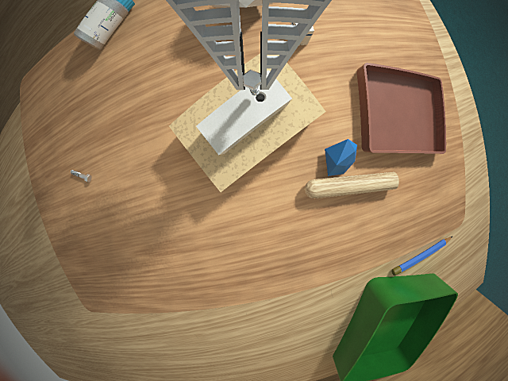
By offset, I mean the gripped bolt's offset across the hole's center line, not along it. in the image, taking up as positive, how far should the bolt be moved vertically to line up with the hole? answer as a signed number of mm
-3 mm
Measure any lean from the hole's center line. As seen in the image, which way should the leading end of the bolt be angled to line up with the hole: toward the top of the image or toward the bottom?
bottom
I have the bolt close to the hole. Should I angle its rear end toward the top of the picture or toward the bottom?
Top
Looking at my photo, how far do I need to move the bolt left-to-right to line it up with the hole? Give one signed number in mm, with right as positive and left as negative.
+4 mm
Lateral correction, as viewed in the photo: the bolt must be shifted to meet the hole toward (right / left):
Right
